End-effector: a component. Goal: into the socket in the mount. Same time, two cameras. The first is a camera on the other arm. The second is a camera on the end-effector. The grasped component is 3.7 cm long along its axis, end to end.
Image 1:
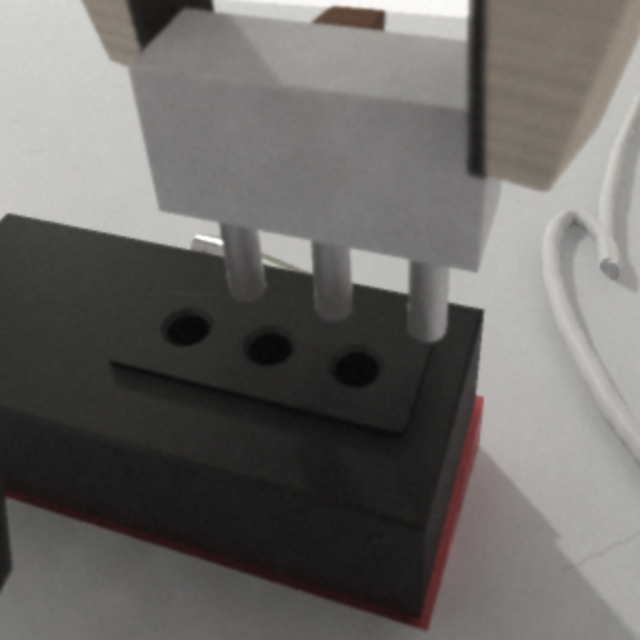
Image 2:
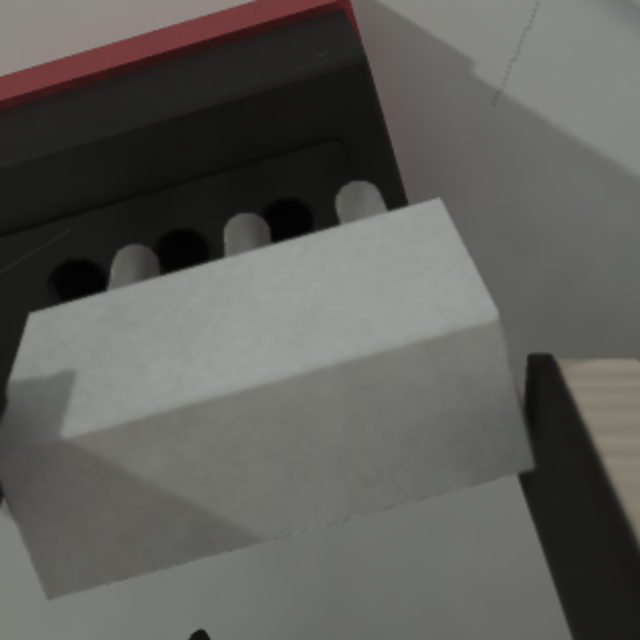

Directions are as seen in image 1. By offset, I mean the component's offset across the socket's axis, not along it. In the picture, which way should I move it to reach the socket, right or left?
left

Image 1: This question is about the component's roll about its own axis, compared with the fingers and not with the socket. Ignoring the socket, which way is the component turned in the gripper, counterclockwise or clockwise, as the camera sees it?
It's turned counterclockwise in the gripper.
